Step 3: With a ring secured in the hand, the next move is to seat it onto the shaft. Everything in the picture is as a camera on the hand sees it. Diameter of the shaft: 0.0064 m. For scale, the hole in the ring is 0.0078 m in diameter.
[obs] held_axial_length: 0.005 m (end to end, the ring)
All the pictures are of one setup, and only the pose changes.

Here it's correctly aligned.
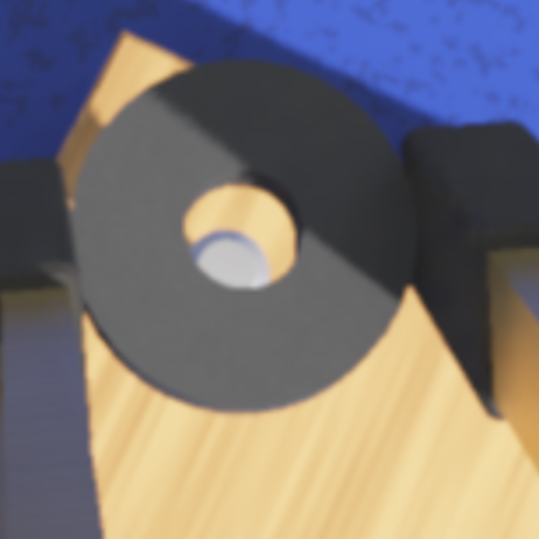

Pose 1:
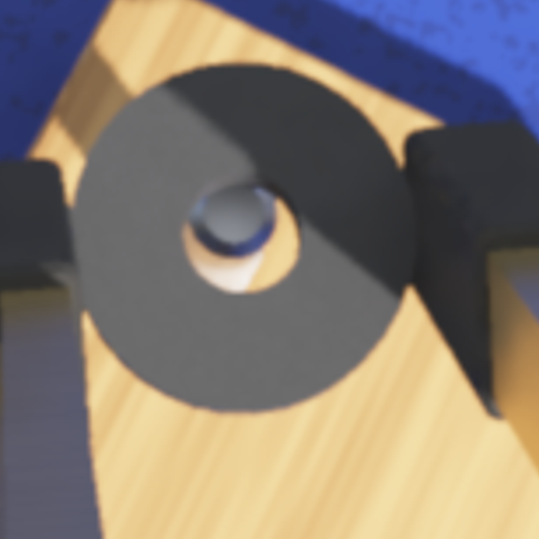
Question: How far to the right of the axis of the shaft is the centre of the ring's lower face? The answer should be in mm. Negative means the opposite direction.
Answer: 0.2
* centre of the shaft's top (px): [233, 211]

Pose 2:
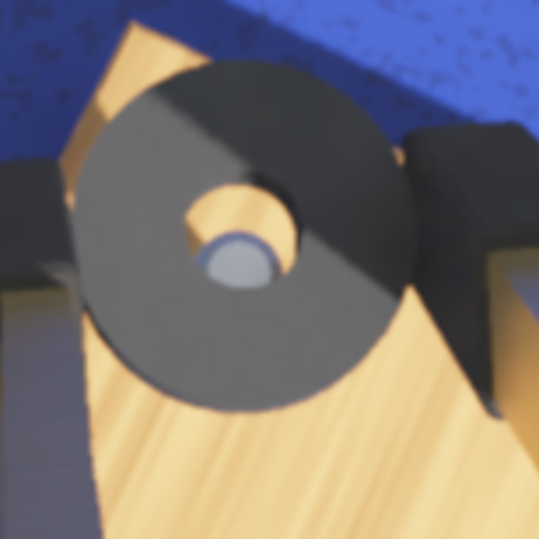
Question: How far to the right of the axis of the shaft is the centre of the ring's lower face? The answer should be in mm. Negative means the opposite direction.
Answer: -0.1
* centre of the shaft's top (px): [239, 273]

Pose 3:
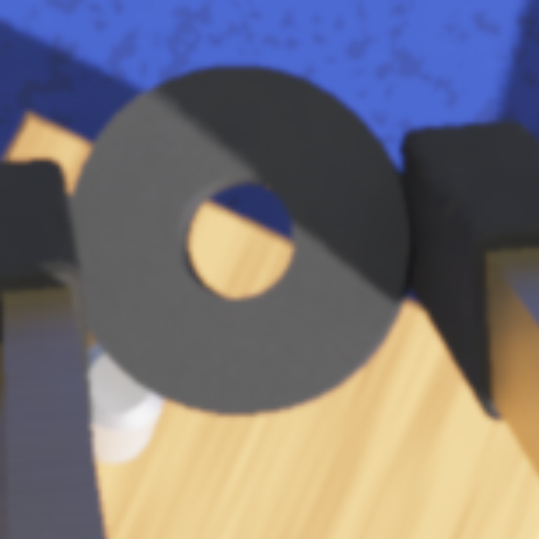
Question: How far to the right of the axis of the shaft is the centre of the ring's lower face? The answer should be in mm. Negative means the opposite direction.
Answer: 8.6
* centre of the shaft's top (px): [120, 382]

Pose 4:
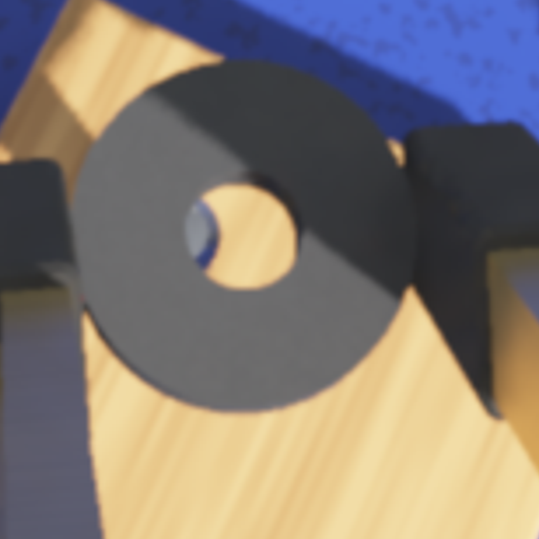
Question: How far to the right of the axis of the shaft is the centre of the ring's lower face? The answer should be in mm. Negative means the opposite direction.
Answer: 4.2
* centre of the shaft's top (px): [176, 232]

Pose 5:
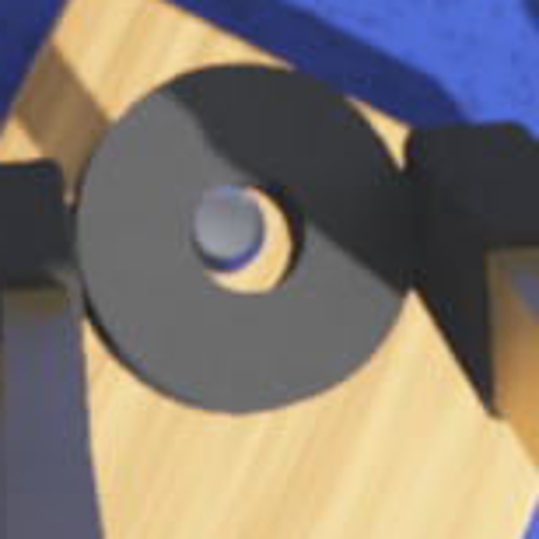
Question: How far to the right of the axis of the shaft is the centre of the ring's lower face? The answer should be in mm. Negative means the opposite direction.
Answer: 0.2
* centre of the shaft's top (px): [225, 226]

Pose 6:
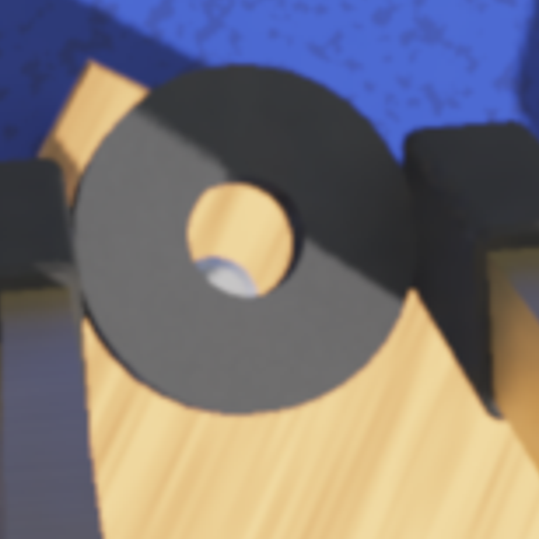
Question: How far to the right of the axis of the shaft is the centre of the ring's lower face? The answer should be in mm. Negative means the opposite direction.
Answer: -0.1
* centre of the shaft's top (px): [216, 297]

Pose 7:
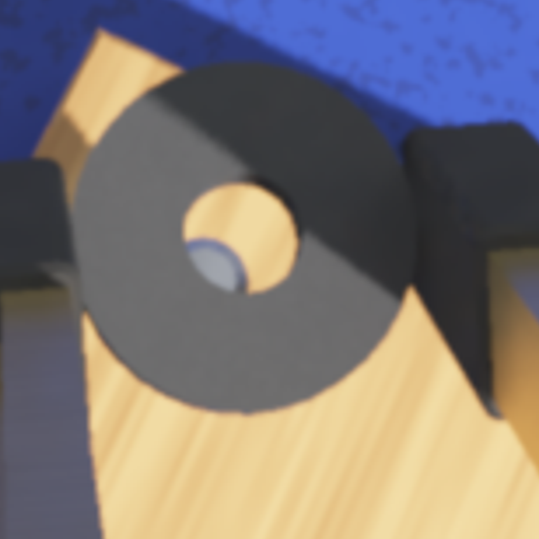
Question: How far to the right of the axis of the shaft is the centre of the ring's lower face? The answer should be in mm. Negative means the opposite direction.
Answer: 2.3
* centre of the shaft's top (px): [204, 280]
